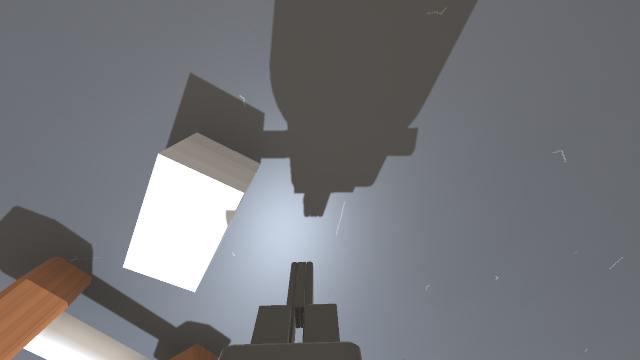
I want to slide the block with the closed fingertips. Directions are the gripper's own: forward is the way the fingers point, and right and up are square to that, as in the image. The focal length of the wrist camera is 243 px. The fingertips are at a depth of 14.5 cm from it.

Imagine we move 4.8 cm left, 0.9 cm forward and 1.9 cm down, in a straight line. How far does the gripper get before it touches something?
All the way

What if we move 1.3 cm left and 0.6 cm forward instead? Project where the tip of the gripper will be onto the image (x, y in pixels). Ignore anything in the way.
(282, 264)

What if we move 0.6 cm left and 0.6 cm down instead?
(293, 278)

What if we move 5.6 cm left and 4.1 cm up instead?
(192, 215)

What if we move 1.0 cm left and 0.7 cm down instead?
(286, 279)

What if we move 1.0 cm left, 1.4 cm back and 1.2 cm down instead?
(284, 307)

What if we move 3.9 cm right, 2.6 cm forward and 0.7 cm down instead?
(360, 249)
